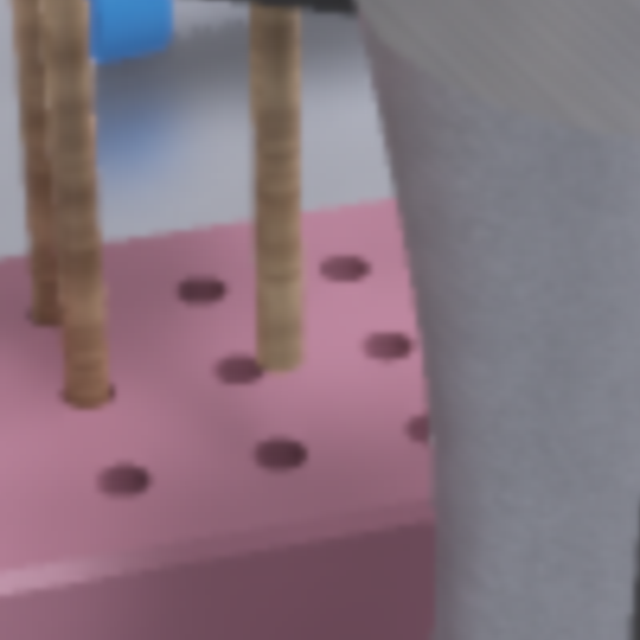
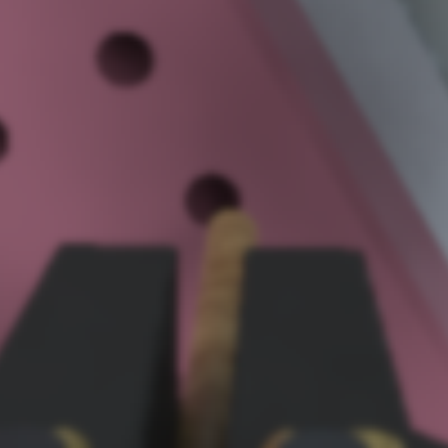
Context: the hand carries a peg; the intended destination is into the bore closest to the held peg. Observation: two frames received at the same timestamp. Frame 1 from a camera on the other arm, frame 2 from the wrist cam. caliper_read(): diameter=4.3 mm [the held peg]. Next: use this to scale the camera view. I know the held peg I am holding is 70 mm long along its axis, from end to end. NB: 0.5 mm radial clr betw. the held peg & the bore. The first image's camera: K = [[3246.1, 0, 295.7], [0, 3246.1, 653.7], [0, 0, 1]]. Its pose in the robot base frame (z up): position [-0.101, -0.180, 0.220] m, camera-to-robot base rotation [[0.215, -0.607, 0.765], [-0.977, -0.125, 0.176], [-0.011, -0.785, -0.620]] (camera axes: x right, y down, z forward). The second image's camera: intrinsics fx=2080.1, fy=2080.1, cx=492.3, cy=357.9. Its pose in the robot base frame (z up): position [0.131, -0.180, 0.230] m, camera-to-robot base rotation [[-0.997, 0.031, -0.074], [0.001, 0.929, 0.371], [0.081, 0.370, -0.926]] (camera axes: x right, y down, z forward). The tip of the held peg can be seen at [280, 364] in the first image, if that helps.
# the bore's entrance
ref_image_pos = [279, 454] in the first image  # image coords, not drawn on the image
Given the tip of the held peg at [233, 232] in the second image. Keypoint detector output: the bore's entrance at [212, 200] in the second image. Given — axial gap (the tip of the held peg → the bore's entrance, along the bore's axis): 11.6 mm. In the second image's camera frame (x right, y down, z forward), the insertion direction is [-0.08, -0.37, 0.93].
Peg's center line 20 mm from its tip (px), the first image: [276, 171]
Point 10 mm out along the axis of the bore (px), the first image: [278, 364]
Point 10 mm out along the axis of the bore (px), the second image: [207, 235]
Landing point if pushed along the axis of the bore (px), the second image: [237, 192]
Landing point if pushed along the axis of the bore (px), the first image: [282, 469]
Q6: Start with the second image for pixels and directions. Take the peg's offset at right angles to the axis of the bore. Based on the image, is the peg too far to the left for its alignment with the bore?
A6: No
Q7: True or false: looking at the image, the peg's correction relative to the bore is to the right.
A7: False
